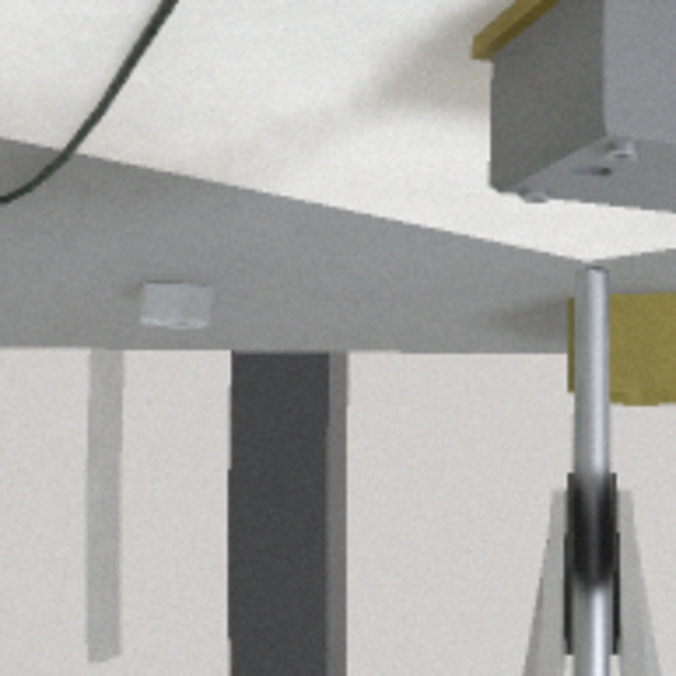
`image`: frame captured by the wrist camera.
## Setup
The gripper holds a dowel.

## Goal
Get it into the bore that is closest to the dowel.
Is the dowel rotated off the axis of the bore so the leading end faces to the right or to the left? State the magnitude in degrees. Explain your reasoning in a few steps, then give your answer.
Leading end at (591, 268)
50 mm back along its center line: (591, 624)
If it were straight, that would be at (591, 624)
The difference has a component of 0.0 px to the left
At about 7.19 px/mm, that's 0.0 / 7.19 = 0.0 mm
Its rear end leans asin(0.0 / 50) = 0° that way
Answer: 0°
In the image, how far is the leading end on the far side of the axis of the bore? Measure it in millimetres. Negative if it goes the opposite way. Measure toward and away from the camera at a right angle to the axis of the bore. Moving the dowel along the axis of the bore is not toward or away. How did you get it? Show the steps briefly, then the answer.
Leading end at (591, 268), bore at (591, 172)
Gap along the axis ≈ 14.1 mm
Pushed straight in, it lands at (591, 172)
Its miss has a component of 0.0 px nearer to the camera
Scale that way ≈ 1.74 px/mm
Offset = 0.0 / 1.74 = 0.0 mm
Answer: 0.0
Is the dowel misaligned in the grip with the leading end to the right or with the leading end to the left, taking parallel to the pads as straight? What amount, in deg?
0°
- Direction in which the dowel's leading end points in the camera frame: [0.00, -0.99, 0.14]
